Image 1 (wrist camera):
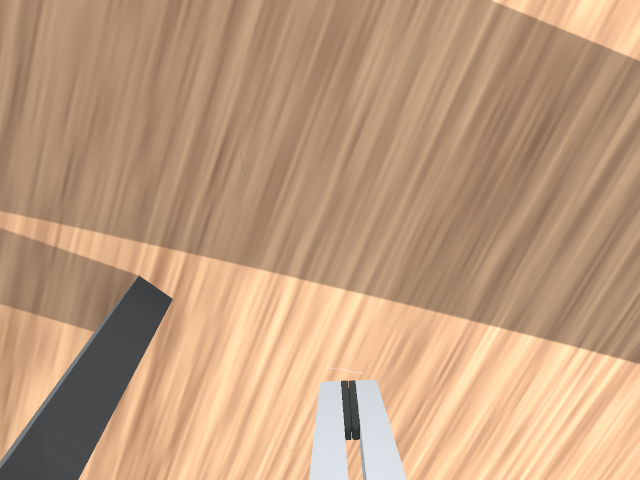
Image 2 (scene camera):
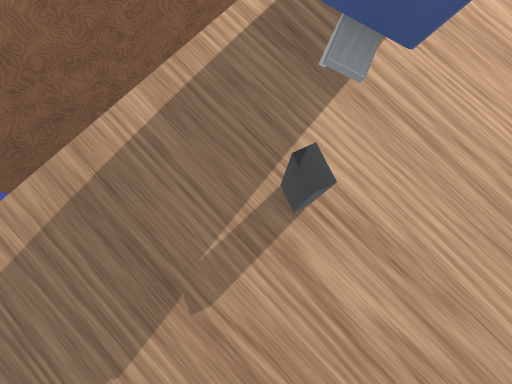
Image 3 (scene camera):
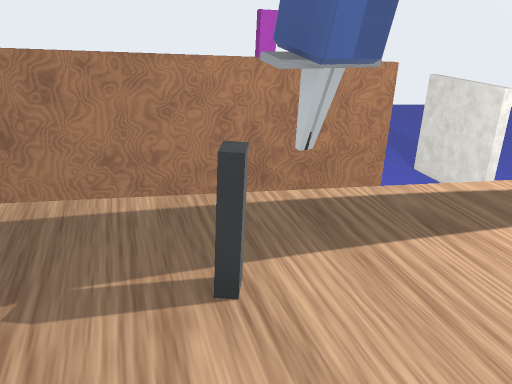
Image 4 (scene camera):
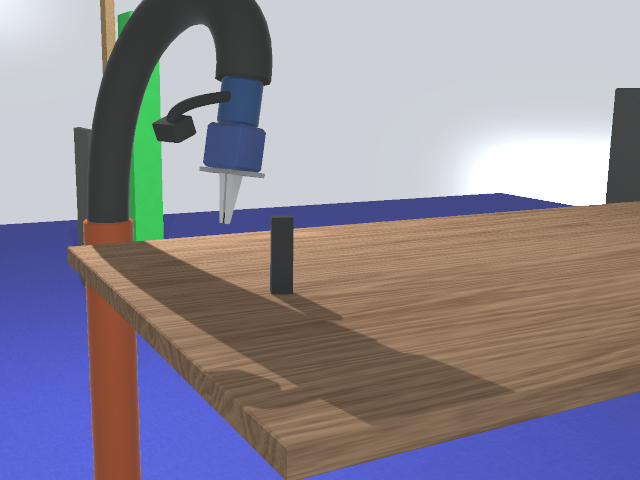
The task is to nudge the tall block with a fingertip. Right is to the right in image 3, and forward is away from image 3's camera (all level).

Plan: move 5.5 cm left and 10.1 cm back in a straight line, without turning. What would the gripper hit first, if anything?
The tall block
